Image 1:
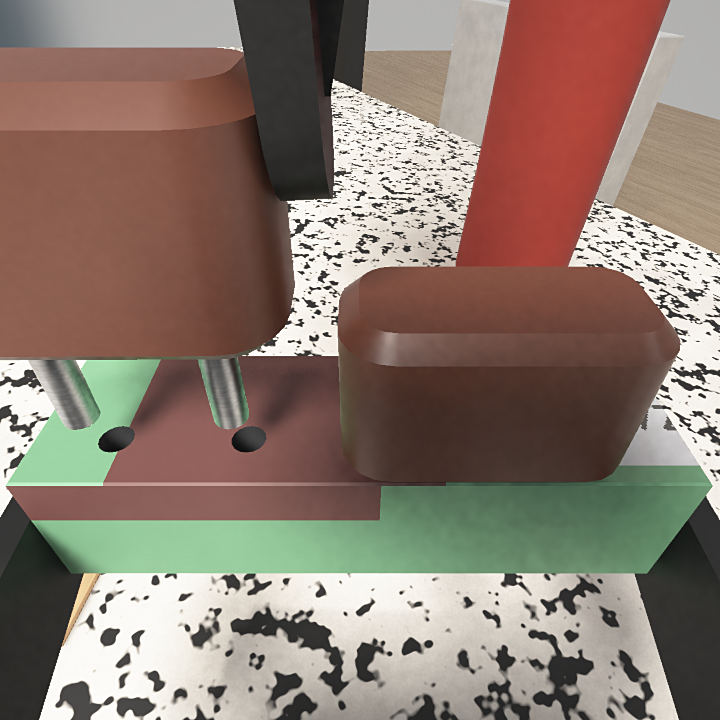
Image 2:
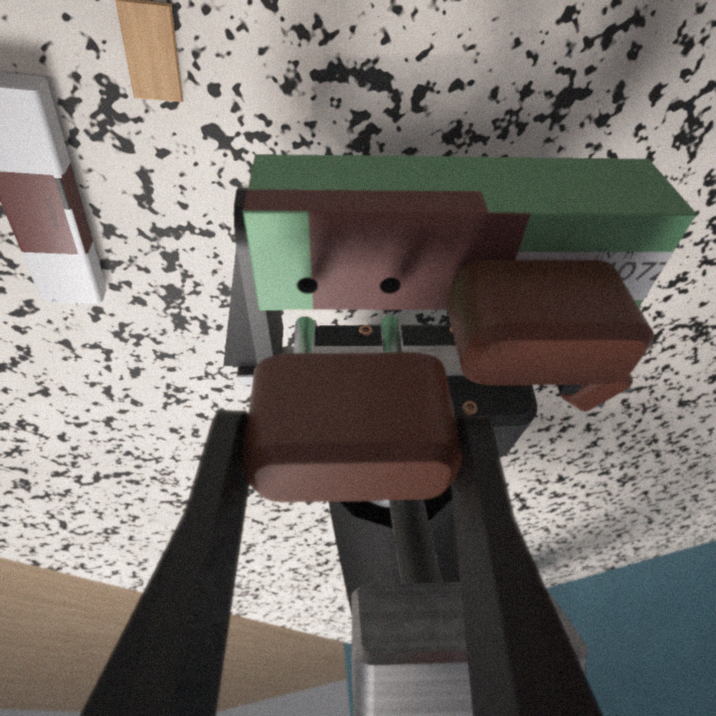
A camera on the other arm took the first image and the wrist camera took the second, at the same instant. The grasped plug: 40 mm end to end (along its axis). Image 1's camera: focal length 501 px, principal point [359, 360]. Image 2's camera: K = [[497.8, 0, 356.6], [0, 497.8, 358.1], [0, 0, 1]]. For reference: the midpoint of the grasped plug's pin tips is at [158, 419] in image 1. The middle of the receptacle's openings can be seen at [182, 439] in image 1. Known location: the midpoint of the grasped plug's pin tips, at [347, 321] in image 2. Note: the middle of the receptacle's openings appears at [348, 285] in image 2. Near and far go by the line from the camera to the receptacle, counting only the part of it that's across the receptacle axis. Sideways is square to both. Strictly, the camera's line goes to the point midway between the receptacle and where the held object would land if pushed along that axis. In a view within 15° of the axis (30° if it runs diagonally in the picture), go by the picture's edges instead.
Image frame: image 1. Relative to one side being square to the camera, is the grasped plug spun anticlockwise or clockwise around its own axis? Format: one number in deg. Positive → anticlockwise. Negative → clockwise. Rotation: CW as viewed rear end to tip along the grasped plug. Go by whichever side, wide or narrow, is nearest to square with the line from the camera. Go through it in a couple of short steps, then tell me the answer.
Across its tip, its midline runs from [67, 419] to [248, 419]
Square to the camera, that would run from [58, 455] to [244, 388]
So it's rolled about 30° clockwise
Answer: -30
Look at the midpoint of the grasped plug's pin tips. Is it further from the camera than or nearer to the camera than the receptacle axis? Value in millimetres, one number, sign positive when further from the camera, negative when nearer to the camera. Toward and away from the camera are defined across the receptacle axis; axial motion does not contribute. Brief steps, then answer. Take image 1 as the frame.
Image 1: tip at [158, 419], receptacle at [182, 439]
Image 2: tip at [347, 321], receptacle at [348, 285]
Let g be the gap along the axis, d the offset away from image 1's camera, and s the offset to the right in image 1
s ≈ -2.1 mm
In image 1 it looks 3.4 mm out along the axis: 0.7 g + 0.71 d + 0.01 s = 3.4
In image 2 it looks 7.9 mm out along the axis: 0.65 g - 0.68 d - 0.34 s = 7.9
Solving: g = 7.9 mm, d = -3.0 mm
Answer: -3.0
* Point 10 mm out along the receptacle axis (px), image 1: [165, 388]
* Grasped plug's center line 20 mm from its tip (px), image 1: [107, 284]
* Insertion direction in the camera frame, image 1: [0.00, 0.76, 0.64]
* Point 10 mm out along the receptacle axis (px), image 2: [350, 315]
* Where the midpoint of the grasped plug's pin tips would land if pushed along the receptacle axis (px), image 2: [347, 297]
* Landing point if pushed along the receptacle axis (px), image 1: [172, 459]
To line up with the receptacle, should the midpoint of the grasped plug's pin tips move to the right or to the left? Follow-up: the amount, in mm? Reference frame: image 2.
0.6 mm right
